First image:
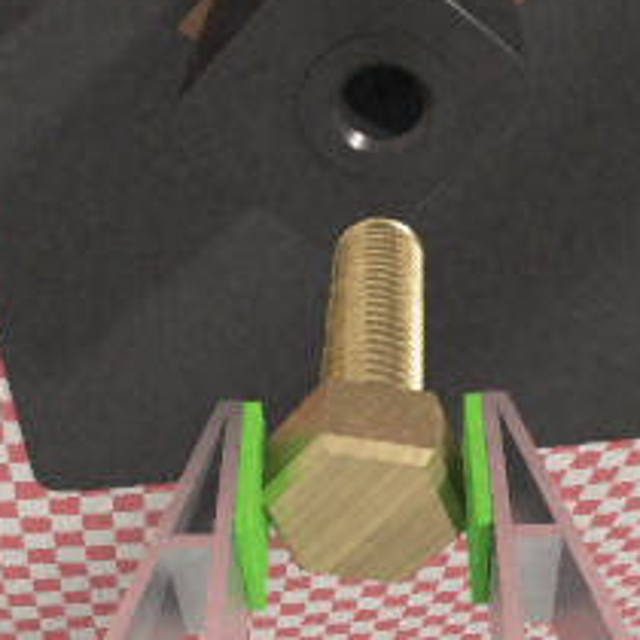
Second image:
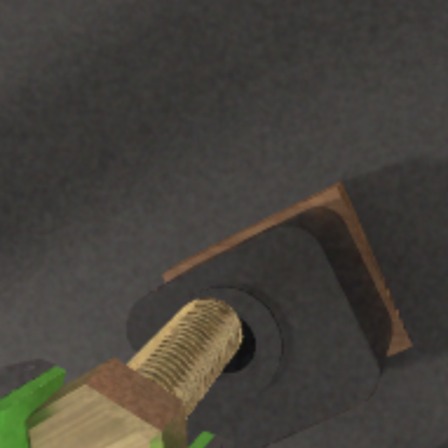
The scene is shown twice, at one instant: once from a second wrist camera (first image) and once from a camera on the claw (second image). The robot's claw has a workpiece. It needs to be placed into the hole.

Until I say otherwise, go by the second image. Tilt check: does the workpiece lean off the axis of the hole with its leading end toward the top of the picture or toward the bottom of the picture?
up
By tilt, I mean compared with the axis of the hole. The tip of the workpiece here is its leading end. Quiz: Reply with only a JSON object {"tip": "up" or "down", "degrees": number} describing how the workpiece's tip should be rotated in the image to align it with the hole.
{"tip": "down", "degrees": 6}
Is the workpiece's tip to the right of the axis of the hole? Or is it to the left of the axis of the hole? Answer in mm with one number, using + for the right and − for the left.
5.5
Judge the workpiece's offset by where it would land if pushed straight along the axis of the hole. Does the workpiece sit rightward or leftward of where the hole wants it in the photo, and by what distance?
Rightward, 5.5 mm
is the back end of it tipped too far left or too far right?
left
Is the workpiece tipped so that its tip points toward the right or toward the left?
Its tip points toward the right.
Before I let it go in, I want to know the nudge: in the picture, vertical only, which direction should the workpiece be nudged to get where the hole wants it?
Down
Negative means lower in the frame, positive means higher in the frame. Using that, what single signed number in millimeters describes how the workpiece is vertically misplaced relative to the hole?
+11.9 mm
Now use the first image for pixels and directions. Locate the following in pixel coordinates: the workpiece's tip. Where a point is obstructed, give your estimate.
[379, 254]
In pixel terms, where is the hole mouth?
[381, 108]
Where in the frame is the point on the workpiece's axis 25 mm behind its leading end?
[374, 332]
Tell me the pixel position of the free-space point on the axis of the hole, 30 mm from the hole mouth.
[378, 191]
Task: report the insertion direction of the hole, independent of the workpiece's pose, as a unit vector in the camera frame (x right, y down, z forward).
[0.07, -0.72, 0.69]
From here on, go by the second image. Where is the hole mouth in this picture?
[224, 345]
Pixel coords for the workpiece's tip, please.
[210, 328]
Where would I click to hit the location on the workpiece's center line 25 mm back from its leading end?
[176, 368]
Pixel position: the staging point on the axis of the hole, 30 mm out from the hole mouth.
[193, 377]
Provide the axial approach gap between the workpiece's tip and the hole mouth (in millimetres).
30.6
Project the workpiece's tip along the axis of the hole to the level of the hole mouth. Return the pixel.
[241, 301]
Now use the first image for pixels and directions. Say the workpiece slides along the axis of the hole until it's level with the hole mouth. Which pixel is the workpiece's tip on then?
[382, 165]
